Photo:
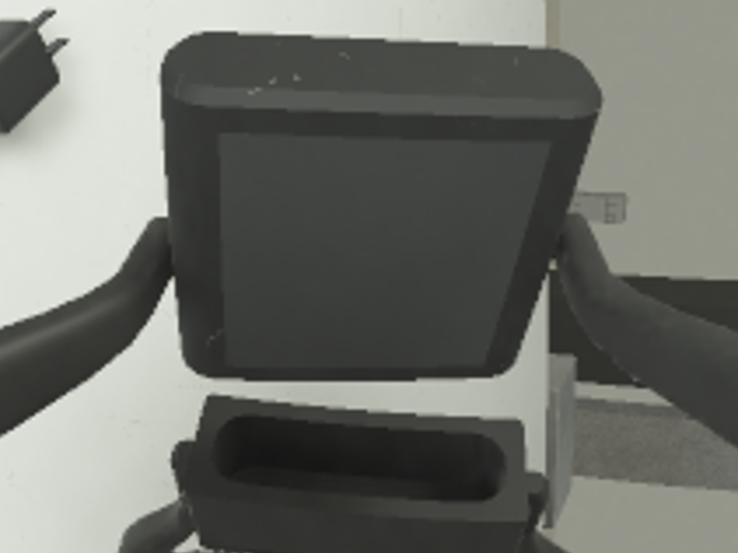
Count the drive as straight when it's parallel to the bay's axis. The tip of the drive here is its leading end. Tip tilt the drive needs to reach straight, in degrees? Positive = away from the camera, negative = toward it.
-2°
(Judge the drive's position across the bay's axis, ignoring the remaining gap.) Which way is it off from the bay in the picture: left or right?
Left
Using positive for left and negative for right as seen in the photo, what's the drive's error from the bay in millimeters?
+2 mm
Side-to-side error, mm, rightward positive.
-2 mm
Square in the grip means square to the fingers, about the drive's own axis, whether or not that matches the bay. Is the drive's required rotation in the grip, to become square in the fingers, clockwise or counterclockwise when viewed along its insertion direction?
Clockwise
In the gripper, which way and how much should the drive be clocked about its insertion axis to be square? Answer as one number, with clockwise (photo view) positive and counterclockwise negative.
6°
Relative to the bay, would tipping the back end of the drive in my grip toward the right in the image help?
No
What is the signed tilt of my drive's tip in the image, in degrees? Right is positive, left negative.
-4°
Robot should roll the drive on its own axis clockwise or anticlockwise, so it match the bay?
clockwise
